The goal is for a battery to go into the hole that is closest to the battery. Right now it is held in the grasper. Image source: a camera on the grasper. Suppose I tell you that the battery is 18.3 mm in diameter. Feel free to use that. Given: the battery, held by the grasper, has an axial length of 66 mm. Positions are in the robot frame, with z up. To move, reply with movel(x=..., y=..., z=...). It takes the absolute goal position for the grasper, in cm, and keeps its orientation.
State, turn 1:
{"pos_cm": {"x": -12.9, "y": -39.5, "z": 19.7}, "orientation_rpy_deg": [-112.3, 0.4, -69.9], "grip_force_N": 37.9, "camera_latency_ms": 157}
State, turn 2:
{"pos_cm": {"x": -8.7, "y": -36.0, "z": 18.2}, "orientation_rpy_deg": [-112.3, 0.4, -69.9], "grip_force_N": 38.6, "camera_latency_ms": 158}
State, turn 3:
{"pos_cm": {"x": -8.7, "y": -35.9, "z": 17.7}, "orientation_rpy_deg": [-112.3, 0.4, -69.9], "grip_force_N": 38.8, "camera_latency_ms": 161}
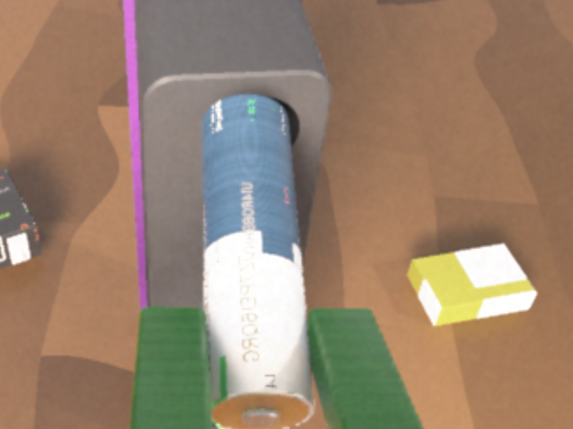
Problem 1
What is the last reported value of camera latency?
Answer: 161 ms
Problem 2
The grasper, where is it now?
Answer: {"x": -8.7, "y": -35.9, "z": 17.7}
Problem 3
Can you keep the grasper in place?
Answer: movel(x=-8.7, y=-35.9, z=17.7)
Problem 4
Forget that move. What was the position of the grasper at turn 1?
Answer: {"x": -12.9, "y": -39.5, "z": 19.7}
